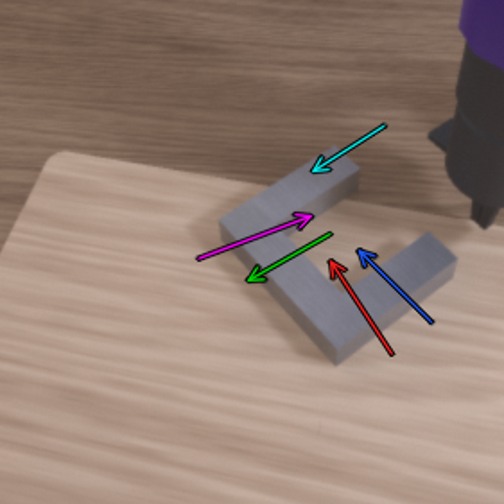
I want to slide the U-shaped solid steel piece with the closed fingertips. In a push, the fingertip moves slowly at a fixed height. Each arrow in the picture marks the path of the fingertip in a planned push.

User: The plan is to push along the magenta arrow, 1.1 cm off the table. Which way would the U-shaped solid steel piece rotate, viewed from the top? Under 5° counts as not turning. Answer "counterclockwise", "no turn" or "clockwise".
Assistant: clockwise
